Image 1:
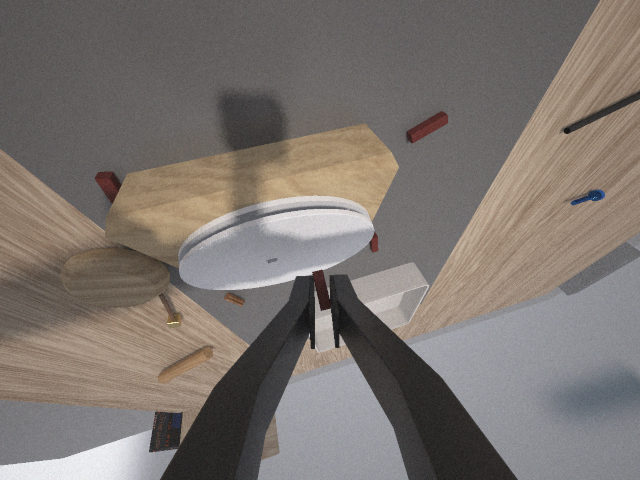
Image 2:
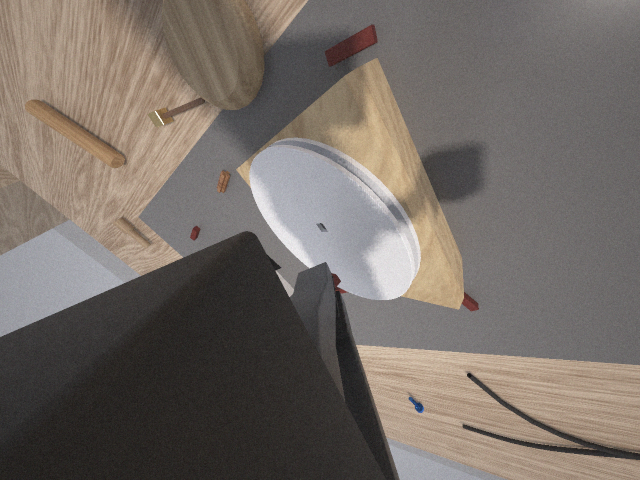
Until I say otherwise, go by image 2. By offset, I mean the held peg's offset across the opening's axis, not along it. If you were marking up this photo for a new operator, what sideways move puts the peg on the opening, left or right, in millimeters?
Left, 29.1 mm
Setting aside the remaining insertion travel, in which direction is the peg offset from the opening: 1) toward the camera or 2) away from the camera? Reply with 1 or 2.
2
